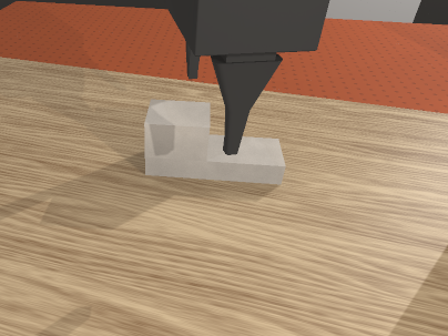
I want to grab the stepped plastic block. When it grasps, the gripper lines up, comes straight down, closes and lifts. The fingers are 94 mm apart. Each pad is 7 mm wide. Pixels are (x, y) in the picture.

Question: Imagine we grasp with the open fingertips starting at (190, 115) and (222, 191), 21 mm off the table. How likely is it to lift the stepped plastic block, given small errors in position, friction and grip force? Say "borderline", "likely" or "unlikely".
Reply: borderline
